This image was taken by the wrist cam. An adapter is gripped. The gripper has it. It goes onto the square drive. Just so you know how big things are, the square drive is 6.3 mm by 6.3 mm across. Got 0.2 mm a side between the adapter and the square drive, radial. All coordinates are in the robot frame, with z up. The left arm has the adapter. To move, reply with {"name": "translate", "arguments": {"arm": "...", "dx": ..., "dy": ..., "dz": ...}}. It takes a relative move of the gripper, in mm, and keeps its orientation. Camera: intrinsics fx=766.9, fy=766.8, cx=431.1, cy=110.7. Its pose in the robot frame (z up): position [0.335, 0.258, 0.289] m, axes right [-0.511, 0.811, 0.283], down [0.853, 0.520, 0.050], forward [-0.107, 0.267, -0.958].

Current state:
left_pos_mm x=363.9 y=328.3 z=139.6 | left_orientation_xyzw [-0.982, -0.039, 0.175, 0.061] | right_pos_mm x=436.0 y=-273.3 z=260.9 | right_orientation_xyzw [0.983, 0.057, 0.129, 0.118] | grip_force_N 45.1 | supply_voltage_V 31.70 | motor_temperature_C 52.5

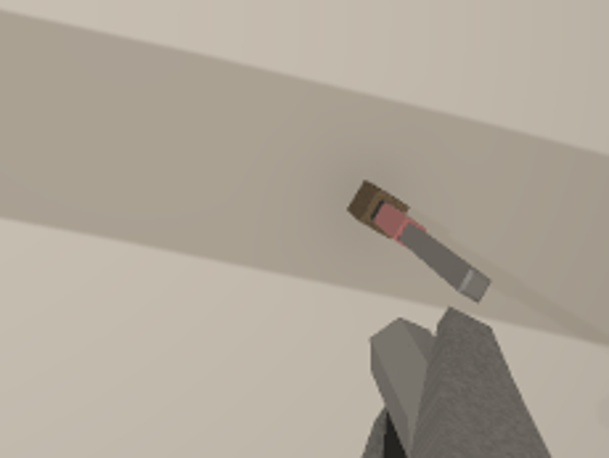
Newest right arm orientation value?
[0.983, 0.057, 0.129, 0.118]
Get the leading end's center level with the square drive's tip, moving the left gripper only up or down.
{"name": "translate", "arguments": {"arm": "left", "dx": 0.0, "dy": 0.0, "dz": -3.8}}
